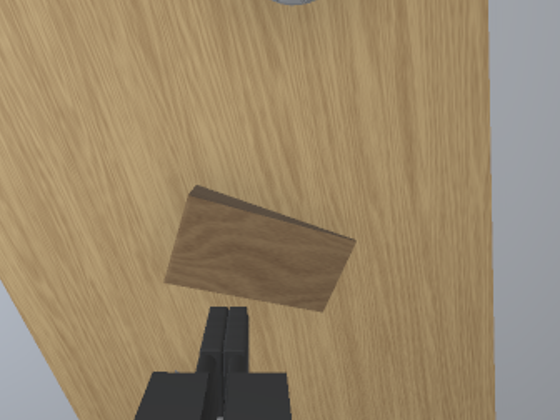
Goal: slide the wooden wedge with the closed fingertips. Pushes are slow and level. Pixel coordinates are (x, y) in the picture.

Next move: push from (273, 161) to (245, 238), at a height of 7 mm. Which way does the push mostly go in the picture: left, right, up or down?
down

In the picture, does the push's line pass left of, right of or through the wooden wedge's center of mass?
Through it

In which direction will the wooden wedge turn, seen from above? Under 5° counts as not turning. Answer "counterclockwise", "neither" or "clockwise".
neither
